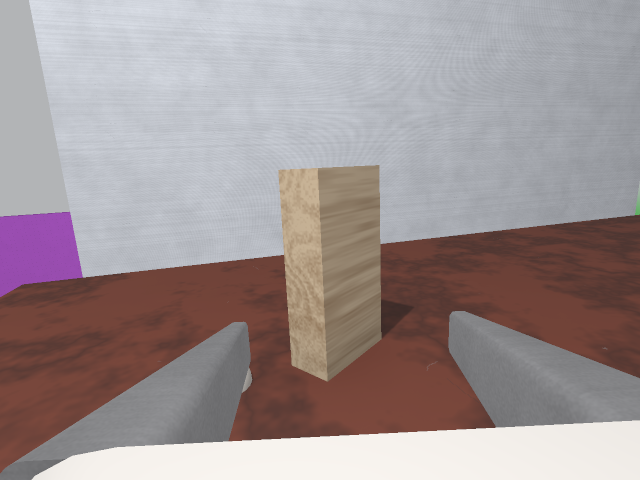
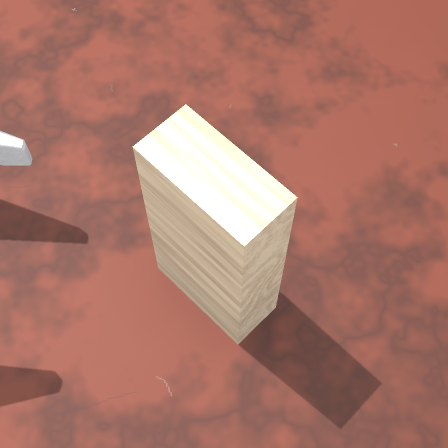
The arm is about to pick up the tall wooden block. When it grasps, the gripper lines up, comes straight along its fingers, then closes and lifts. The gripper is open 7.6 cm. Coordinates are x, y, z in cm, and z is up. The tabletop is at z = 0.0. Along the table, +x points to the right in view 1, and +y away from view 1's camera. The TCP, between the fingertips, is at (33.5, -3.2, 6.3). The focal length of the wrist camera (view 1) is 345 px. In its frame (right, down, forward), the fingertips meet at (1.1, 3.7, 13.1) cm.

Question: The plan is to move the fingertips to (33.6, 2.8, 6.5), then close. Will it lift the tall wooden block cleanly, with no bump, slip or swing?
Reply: No.

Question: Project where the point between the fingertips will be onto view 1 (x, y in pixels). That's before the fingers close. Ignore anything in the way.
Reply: (341, 280)

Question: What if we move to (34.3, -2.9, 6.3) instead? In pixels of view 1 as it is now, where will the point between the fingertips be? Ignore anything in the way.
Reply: (369, 332)

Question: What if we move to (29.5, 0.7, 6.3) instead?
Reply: (261, 301)
